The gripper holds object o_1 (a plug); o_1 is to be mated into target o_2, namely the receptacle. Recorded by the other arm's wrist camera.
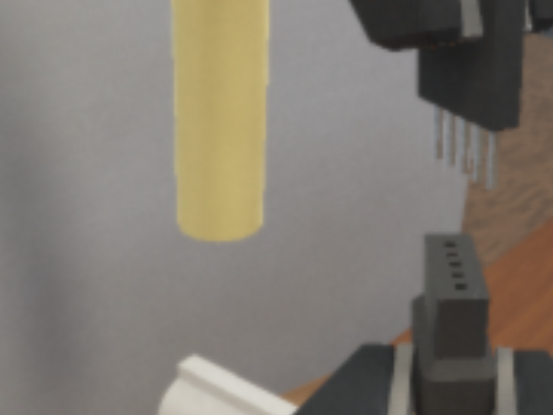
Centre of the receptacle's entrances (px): (455, 264)
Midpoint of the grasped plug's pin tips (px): (463, 172)
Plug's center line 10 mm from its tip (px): (466, 85)
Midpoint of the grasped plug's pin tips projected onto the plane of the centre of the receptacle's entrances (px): (459, 269)
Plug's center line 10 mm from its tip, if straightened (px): (466, 85)
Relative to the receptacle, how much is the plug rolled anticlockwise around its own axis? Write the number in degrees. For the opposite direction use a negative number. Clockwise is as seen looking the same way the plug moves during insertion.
27
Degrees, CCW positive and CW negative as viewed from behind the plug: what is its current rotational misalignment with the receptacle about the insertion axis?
27°
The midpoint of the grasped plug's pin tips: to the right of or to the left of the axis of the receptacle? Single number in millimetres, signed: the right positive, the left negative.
0.6
